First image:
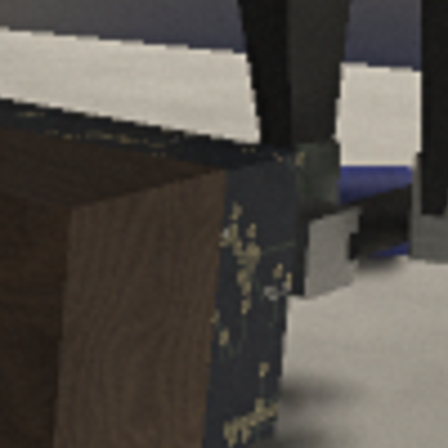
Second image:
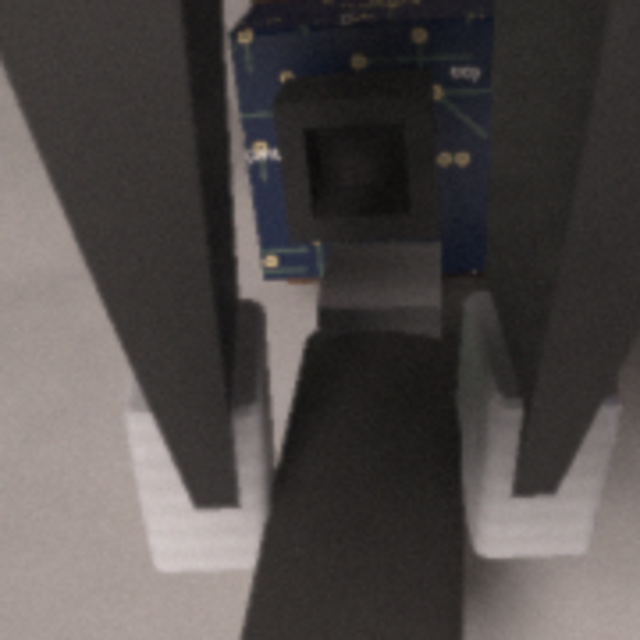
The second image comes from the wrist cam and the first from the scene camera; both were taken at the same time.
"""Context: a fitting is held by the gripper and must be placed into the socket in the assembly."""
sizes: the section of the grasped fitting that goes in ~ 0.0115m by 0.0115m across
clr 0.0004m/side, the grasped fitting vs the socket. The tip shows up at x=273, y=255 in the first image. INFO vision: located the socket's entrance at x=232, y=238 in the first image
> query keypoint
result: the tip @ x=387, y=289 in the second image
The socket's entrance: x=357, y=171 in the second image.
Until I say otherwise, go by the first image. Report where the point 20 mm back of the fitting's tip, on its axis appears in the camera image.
x=338, y=234
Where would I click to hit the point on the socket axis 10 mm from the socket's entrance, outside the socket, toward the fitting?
x=268, y=227
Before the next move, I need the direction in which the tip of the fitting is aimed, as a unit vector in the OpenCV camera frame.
[-0.58, 0.21, -0.79]
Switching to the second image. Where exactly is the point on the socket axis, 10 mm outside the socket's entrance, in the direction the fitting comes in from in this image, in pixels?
x=351, y=201
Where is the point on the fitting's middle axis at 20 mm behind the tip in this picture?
x=377, y=389
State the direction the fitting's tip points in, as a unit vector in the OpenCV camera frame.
[0.07, -0.67, 0.74]
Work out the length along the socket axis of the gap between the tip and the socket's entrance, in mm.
20
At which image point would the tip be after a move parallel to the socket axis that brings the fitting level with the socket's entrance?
x=395, y=216
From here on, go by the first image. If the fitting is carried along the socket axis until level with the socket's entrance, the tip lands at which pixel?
x=201, y=277
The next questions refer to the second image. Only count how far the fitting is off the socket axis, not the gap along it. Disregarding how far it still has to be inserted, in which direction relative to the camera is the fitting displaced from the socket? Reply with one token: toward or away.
away
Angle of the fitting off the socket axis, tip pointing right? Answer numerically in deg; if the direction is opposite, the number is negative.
0
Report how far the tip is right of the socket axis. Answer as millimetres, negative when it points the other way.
5
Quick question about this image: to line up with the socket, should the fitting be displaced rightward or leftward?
It should be displaced leftward.
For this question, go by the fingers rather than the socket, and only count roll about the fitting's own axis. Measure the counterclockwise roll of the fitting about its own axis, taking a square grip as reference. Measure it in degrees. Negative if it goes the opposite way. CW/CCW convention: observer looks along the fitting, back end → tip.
3
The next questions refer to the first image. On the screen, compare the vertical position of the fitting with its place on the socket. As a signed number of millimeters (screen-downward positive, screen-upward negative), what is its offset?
+4 mm
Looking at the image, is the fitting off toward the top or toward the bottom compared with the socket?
It's off toward the bottom of the image.
